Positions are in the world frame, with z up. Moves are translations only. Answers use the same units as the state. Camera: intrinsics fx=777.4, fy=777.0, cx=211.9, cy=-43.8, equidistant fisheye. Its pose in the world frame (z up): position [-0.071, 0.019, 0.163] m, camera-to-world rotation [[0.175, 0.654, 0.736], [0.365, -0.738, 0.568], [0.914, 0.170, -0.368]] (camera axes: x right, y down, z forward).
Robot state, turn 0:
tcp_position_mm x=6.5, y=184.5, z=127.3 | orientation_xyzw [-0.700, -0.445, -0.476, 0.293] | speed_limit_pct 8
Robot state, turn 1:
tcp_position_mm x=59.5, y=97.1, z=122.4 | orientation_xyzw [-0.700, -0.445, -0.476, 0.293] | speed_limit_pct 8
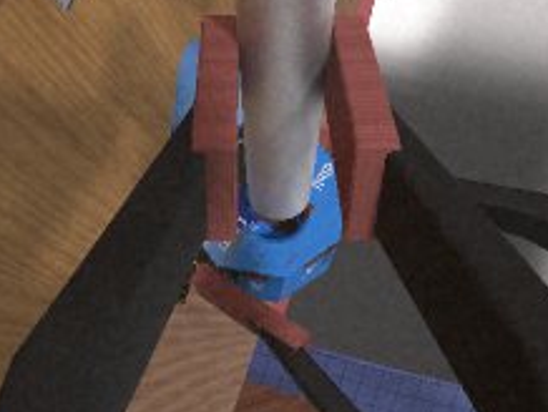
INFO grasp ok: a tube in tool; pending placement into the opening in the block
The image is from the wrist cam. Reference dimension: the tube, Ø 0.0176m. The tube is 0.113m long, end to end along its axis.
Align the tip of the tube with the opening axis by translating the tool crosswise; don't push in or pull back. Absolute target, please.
x=59.3, y=101.5, z=120.9
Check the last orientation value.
[-0.700, -0.445, -0.476, 0.293]
